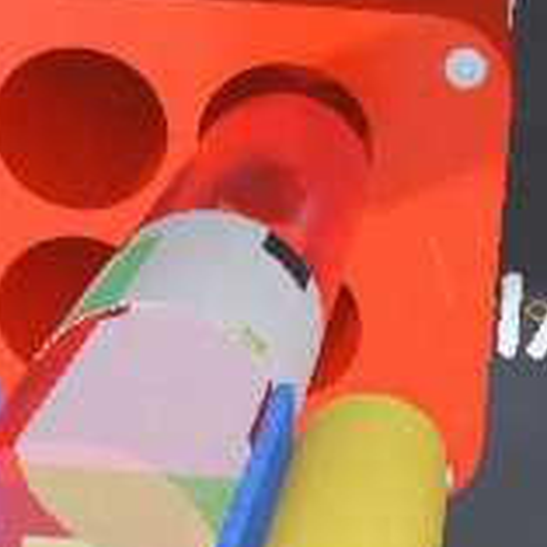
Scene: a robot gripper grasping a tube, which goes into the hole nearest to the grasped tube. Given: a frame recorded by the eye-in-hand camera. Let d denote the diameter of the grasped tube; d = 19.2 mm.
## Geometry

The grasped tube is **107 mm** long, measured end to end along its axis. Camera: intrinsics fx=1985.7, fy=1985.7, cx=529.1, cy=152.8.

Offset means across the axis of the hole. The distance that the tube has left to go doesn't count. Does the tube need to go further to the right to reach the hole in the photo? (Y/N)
N
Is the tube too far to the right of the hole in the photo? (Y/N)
Y
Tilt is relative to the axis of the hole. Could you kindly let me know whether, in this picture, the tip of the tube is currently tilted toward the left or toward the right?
The tip is tilted toward the right.
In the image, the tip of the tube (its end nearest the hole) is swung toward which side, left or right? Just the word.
right
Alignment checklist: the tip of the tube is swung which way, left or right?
right
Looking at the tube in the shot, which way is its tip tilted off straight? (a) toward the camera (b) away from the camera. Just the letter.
b
